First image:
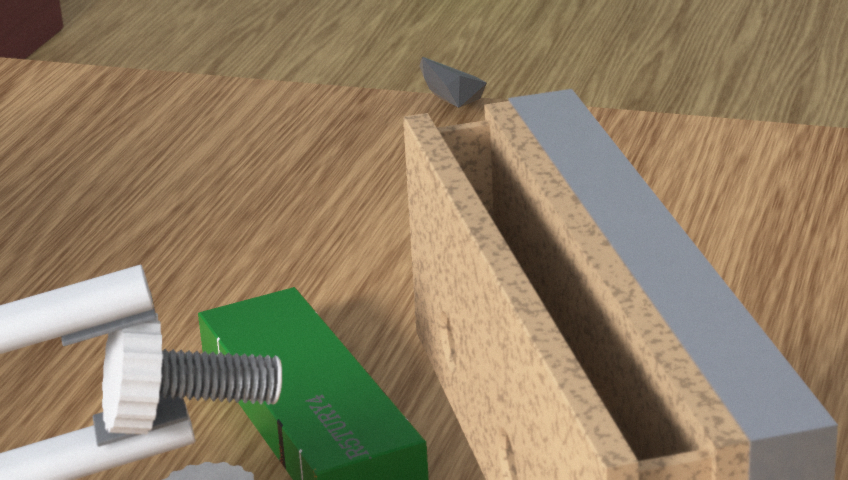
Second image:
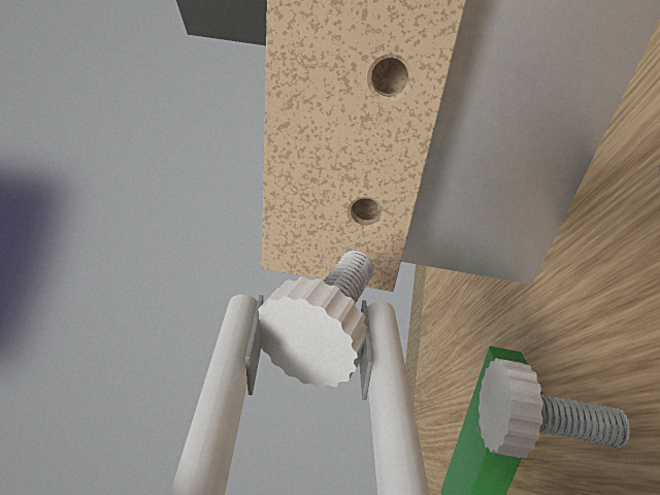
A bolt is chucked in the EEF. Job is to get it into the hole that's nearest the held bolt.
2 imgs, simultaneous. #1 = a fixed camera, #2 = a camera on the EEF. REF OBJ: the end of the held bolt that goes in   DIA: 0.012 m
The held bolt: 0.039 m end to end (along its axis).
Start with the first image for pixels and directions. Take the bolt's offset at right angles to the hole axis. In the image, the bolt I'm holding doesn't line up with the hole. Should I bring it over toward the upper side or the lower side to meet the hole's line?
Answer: upper
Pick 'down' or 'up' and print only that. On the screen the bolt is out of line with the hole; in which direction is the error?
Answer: down
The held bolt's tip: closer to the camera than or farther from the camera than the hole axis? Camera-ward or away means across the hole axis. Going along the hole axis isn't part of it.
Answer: closer
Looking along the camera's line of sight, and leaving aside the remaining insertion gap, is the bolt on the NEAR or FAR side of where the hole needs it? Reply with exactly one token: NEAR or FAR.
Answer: NEAR
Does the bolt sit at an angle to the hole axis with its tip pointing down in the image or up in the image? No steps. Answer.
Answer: down
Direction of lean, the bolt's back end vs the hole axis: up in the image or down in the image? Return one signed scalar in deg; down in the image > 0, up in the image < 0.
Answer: -13
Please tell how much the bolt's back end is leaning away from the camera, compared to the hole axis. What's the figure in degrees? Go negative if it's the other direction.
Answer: -8
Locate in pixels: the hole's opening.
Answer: x=448, y=342
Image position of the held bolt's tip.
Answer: x=276, y=380
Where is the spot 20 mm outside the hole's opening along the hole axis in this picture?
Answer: x=368, y=355
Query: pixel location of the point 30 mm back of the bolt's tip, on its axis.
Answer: x=152, y=373
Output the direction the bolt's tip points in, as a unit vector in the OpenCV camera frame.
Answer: [0.95, 0.08, 0.31]
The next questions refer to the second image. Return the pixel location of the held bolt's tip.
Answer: x=357, y=265
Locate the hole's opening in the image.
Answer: x=365, y=213
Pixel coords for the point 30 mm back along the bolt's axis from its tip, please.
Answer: x=319, y=321
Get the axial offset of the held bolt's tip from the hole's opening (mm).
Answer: 43.5 mm
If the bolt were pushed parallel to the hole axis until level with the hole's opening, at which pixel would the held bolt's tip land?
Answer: x=367, y=206
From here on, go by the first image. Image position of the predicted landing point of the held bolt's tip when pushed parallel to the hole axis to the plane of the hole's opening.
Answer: x=451, y=350
